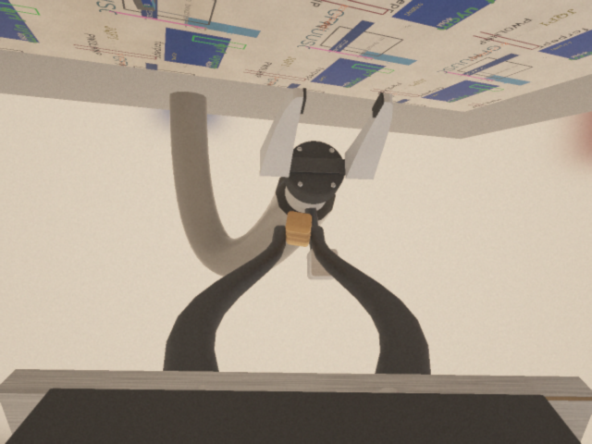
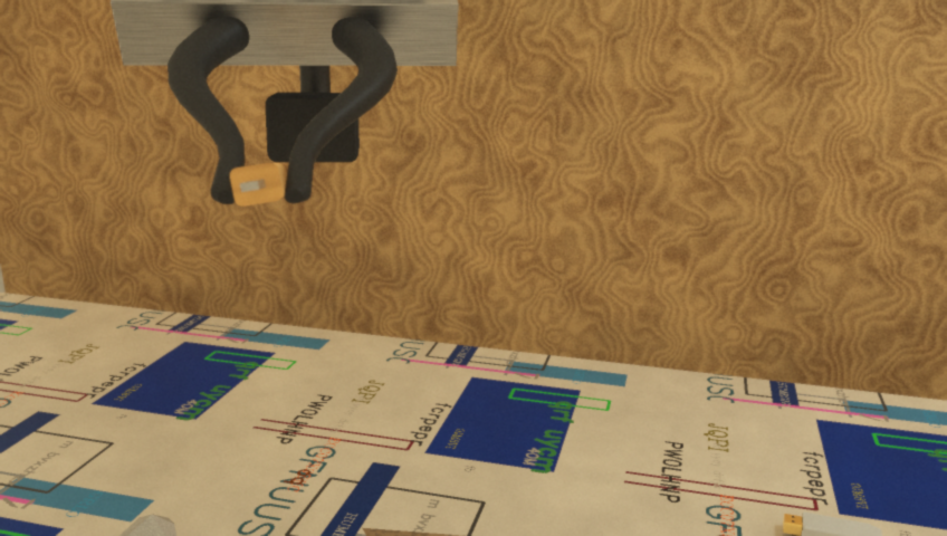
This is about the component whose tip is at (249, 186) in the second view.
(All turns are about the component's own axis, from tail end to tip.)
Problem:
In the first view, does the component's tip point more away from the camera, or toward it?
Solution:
away
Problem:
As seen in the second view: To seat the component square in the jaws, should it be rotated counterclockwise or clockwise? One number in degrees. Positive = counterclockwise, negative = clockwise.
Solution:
-8.4
